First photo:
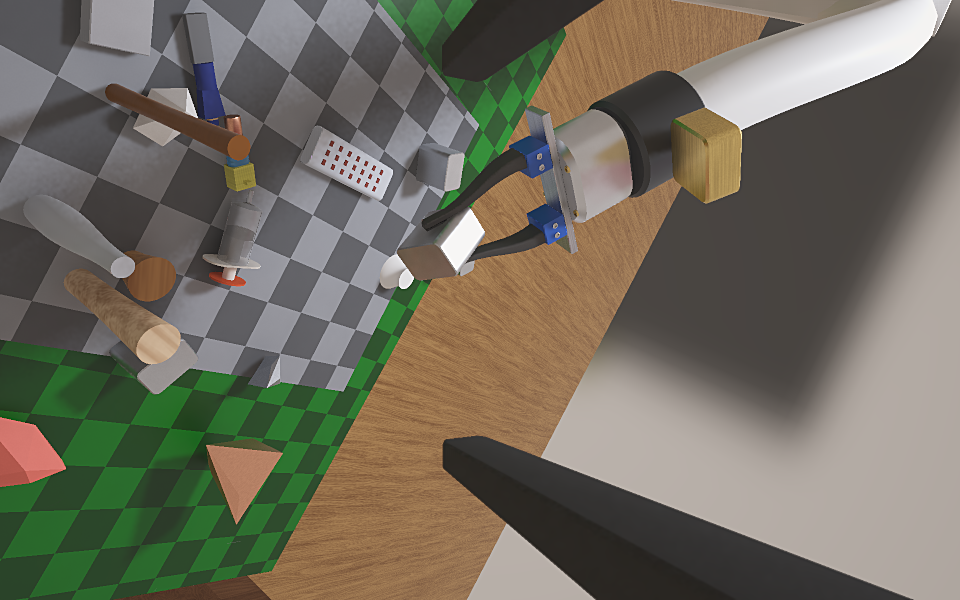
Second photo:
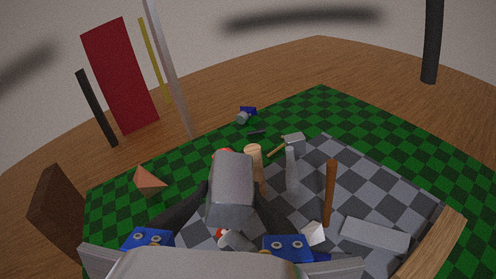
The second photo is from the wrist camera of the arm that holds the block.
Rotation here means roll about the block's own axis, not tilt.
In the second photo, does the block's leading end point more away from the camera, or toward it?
Away
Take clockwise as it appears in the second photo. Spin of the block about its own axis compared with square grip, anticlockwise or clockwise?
Clockwise
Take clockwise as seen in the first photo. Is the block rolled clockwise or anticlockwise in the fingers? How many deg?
Anticlockwise, 14°
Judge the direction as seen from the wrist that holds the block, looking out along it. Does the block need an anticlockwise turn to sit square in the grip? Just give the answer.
Yes
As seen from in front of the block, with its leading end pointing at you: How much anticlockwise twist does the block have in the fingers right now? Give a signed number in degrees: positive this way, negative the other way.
14
